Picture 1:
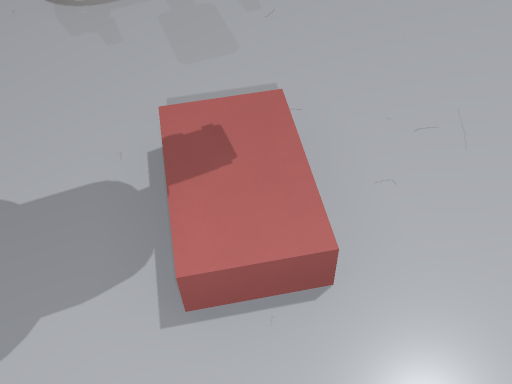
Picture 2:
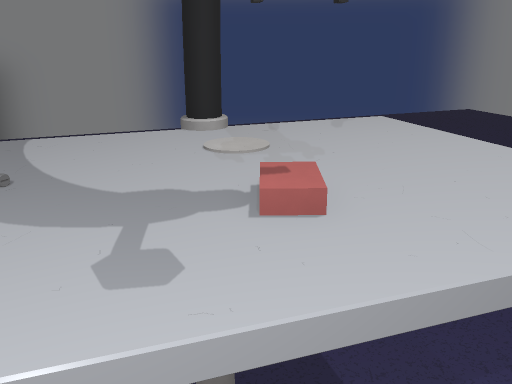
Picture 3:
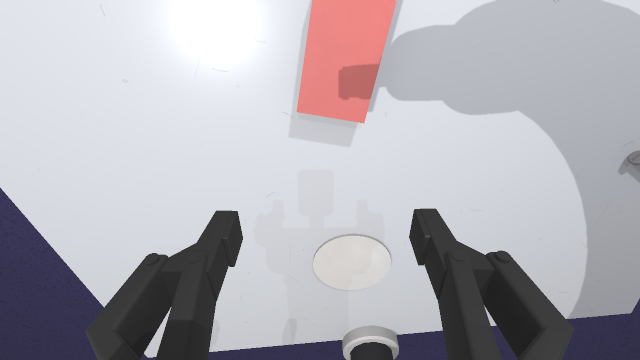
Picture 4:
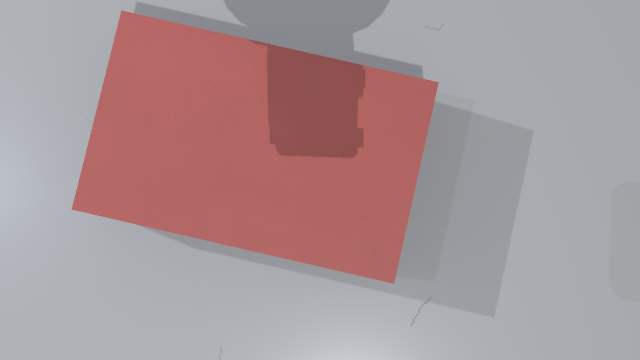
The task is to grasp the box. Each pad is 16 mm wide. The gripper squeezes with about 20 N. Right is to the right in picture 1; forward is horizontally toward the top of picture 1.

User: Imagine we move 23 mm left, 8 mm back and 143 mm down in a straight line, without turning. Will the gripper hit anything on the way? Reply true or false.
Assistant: false
